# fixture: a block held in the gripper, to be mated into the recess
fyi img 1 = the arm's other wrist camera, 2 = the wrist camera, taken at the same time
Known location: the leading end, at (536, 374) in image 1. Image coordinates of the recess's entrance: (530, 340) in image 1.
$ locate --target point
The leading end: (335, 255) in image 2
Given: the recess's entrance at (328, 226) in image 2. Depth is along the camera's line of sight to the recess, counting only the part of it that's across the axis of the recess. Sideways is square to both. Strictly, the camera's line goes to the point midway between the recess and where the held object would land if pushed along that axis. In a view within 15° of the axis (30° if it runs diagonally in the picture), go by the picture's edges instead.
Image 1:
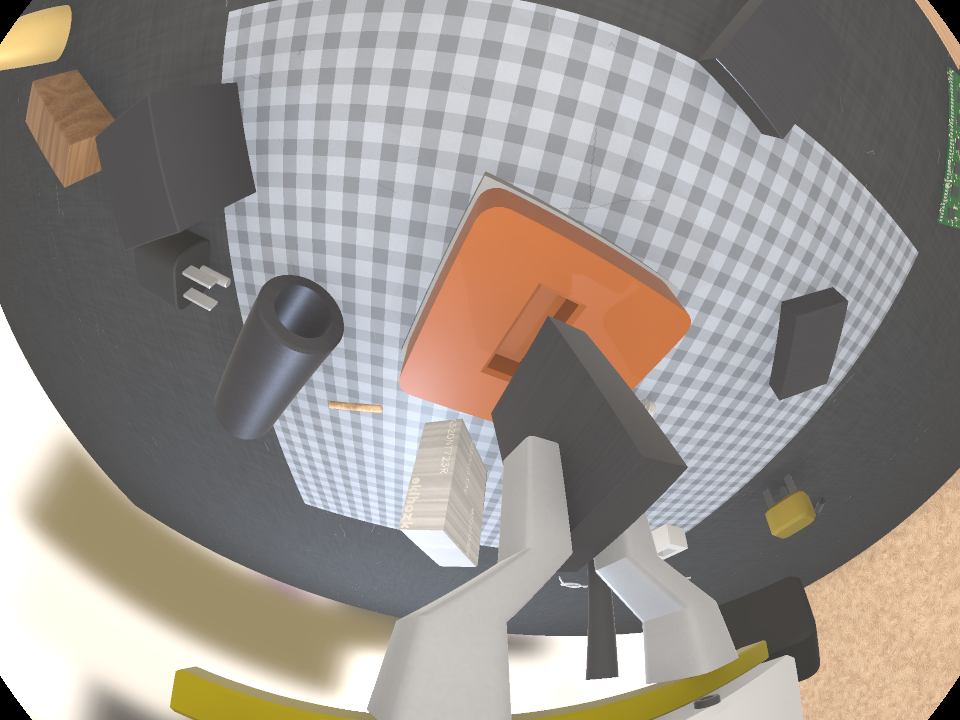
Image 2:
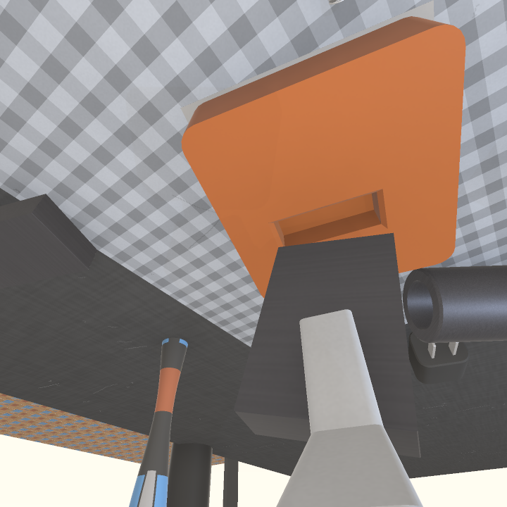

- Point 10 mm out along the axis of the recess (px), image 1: (534, 360)
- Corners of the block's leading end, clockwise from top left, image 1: (547, 315), (584, 331), (526, 423), (490, 412)
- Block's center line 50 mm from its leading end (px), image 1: (598, 512)
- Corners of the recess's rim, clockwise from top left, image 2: (273, 225), (378, 194), (382, 226), (285, 253)
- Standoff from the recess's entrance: 16 mm
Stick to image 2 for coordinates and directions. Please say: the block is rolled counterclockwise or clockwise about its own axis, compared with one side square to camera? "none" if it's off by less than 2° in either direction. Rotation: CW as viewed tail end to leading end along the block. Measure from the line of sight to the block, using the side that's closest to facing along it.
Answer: Counterclockwise
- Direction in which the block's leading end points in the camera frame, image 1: [-0.12, -0.50, 0.86]
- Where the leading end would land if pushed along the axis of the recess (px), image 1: (531, 340)
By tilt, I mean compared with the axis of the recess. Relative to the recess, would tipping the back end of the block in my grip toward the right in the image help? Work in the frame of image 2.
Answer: Yes
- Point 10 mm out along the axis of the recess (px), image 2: (333, 243)
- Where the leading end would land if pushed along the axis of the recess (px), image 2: (327, 225)
